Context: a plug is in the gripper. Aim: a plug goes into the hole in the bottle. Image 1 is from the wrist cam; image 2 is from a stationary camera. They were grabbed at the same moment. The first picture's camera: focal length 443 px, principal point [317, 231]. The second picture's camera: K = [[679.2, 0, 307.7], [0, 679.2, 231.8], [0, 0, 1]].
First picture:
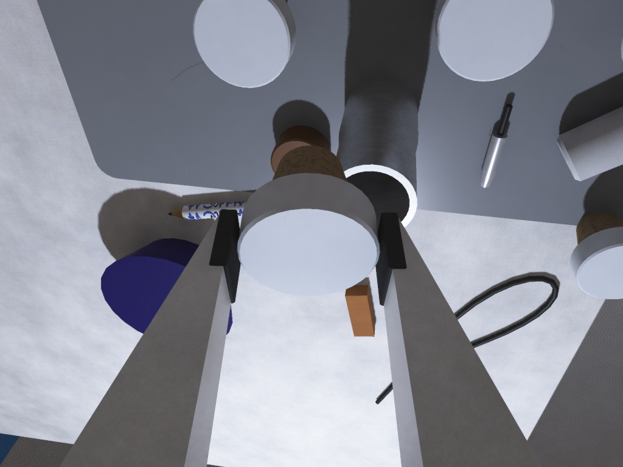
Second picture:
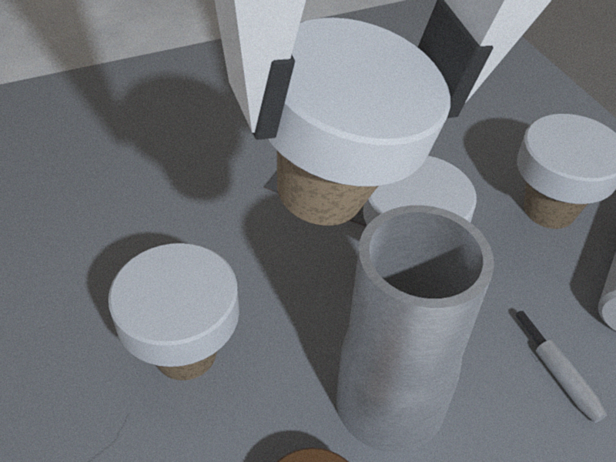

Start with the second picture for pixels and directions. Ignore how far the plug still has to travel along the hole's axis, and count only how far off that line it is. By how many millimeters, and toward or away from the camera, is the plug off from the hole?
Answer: 5 mm away from the camera.

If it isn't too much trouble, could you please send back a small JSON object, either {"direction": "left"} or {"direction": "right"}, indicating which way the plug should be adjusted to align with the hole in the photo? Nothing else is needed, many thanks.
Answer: {"direction": "right"}

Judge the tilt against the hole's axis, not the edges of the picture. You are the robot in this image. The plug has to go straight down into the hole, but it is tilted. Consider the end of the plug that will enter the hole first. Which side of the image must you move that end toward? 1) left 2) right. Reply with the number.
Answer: 2
